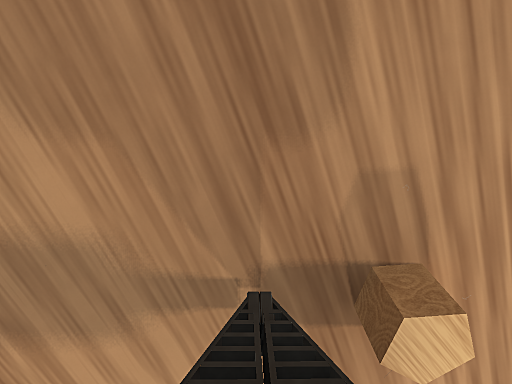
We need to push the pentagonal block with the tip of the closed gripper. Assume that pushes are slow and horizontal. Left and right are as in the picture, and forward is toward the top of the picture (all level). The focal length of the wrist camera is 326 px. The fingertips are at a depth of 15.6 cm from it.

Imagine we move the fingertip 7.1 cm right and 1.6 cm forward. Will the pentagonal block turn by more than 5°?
Yes

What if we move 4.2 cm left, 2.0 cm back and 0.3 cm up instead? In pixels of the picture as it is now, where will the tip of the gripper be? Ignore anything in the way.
(173, 345)
